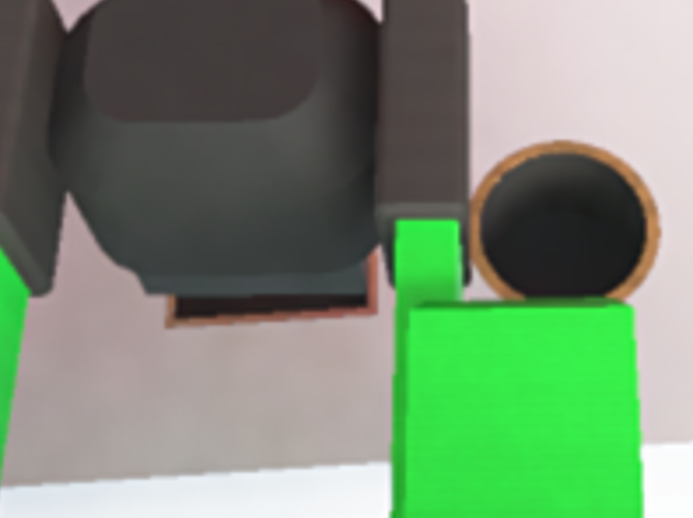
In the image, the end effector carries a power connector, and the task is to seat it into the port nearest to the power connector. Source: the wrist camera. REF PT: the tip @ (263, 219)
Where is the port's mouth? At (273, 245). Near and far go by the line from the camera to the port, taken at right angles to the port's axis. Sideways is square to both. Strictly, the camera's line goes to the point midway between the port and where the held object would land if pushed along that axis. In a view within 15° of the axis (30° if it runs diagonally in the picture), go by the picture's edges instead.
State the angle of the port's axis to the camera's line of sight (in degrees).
25.3
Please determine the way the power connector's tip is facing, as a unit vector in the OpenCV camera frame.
[0.01, 0.52, 0.85]
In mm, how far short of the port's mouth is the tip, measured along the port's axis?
20.3 mm
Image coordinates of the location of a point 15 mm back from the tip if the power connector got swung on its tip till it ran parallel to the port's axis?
(235, 135)
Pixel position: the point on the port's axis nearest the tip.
(240, 148)
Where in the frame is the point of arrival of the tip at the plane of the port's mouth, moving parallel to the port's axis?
(293, 310)
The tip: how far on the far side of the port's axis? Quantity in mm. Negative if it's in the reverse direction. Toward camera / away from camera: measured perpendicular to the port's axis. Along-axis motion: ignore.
-7.1
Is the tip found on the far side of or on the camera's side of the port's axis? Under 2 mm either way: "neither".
Camera's side
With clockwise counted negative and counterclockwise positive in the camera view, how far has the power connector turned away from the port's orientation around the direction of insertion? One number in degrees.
-2.9°
